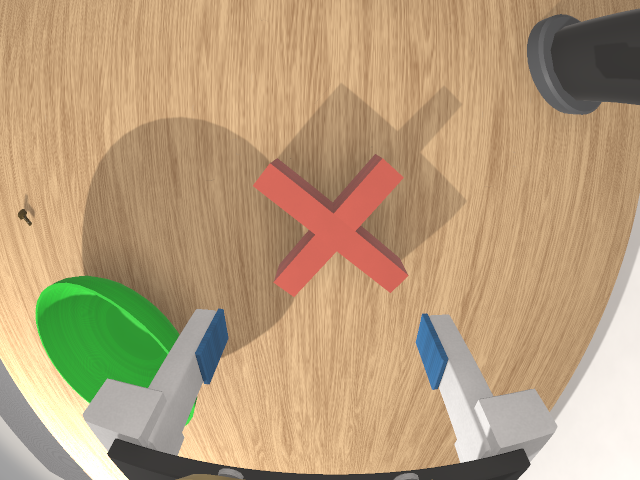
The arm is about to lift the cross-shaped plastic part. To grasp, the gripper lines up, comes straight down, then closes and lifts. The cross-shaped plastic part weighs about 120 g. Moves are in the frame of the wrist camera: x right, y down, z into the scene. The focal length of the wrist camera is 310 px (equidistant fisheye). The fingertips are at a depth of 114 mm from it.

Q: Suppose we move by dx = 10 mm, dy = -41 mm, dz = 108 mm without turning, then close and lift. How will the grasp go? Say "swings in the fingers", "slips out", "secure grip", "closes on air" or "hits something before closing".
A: secure grip
